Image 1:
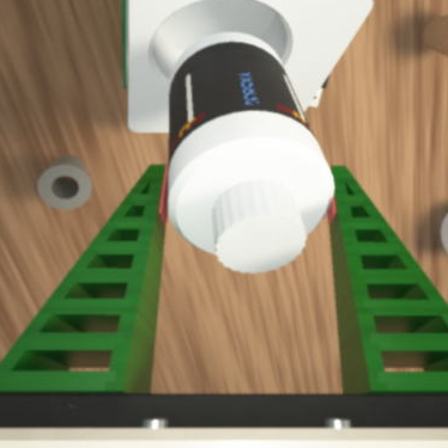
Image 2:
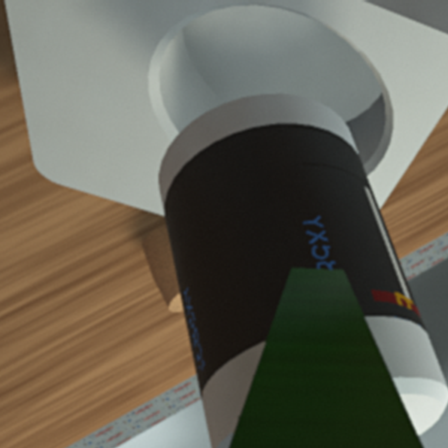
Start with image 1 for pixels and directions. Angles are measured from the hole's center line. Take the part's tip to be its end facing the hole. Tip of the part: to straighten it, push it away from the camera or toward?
Toward
